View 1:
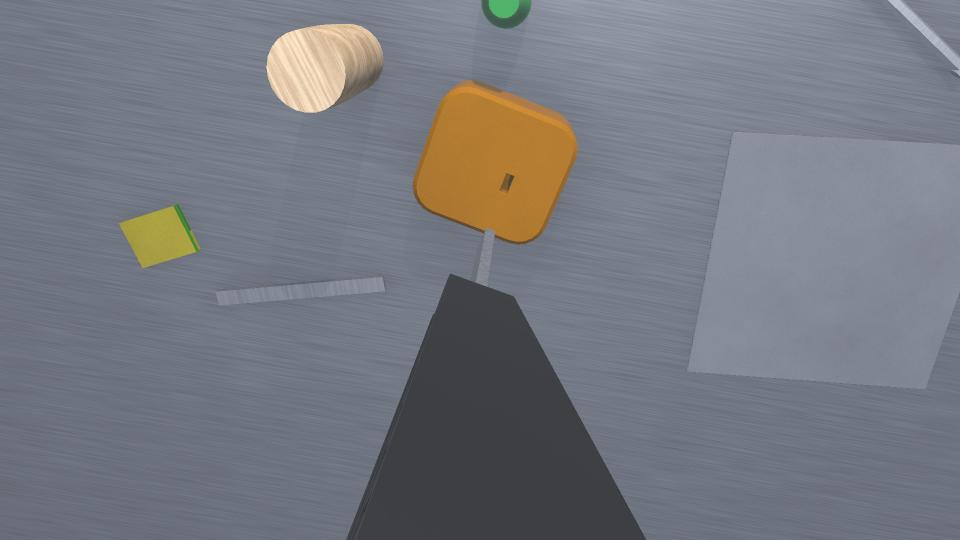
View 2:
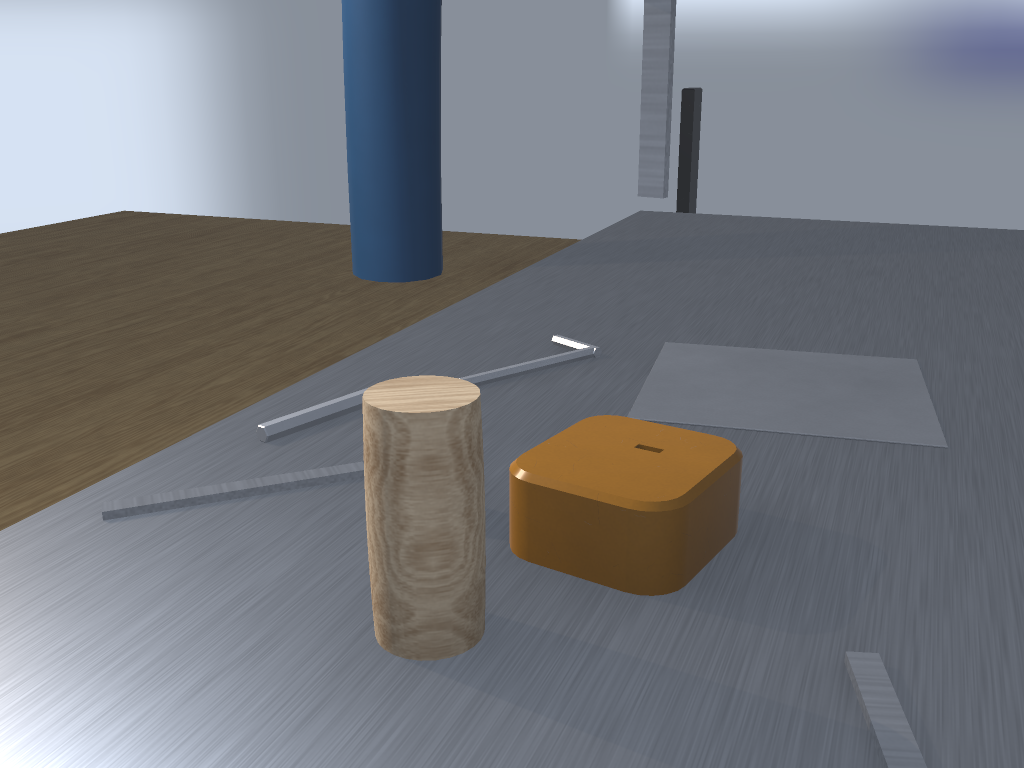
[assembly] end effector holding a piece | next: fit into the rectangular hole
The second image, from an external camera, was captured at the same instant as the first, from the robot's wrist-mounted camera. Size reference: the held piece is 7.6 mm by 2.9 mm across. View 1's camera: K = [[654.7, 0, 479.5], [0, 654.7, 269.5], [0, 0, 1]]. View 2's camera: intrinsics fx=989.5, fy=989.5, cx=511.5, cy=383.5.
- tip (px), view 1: (485, 240)
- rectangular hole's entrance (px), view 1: (506, 183)
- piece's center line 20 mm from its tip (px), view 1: (481, 264)
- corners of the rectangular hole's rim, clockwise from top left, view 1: (506, 173), (514, 176), (507, 194), (499, 191)
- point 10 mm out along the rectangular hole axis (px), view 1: (506, 190)
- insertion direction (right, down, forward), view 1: [0.07, -0.37, 0.92]
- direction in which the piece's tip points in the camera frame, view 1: [0.07, -0.37, 0.92]
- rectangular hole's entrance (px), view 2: (649, 448)
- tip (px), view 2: (652, 196)
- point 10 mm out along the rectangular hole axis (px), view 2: (650, 416)
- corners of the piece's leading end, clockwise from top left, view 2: (637, 196), (642, 195), (667, 197), (663, 198)
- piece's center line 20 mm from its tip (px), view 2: (655, 119)
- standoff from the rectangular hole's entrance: 74 mm
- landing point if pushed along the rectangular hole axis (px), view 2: (643, 453)
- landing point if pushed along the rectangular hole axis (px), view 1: (496, 180)
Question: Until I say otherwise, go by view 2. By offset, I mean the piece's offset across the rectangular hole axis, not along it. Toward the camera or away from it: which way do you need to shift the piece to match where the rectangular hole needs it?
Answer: Away
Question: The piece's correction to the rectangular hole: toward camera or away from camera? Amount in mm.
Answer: Away from camera, 4 mm.
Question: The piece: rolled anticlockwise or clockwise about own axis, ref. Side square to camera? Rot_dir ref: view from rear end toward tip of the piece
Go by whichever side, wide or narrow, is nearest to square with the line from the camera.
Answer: clockwise
